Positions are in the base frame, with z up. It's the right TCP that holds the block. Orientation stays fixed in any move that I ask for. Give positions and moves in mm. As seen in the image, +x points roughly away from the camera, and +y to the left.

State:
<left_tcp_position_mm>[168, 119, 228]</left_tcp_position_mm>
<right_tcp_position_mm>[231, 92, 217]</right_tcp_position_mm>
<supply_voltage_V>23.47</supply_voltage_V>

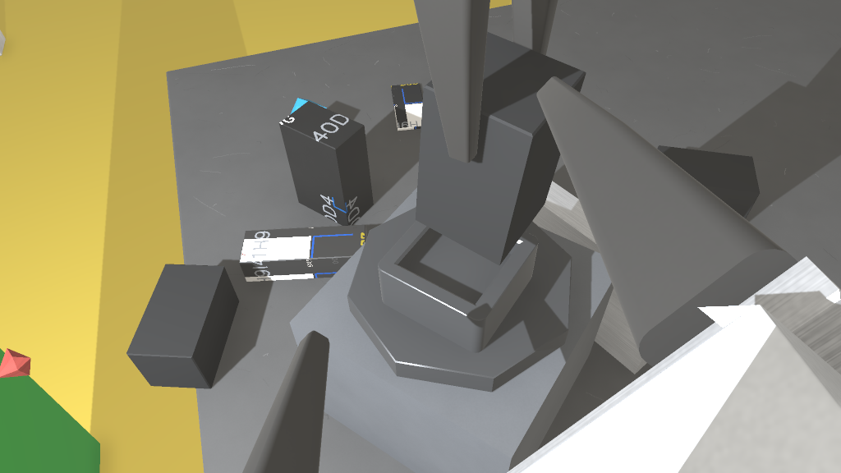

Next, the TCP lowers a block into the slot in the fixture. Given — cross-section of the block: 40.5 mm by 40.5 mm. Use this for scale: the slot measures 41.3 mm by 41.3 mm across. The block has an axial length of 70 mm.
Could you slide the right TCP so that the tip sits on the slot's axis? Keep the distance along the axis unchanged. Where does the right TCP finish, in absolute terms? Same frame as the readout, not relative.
[233, 101, 217]
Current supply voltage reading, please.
23.47 V
